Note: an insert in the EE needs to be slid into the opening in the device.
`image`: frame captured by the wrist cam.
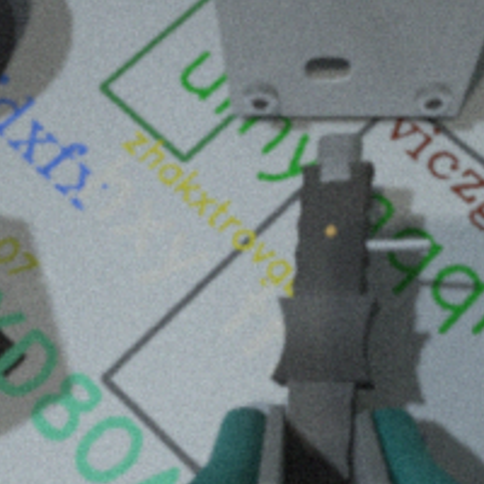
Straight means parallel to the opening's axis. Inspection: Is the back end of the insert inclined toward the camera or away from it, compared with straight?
The back end is inclined 3.5° away from the camera.
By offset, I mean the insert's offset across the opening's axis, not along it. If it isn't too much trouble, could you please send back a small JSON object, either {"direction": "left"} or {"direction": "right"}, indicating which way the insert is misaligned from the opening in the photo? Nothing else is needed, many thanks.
{"direction": "right"}
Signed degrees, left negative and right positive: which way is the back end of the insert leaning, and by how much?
-4.3°
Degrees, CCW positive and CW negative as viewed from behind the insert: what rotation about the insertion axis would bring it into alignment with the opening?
-13.4°
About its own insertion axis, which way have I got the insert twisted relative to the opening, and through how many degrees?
Counterclockwise, through 13.4 degrees.
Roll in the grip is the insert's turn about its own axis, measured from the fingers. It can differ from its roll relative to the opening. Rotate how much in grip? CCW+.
-13.5°
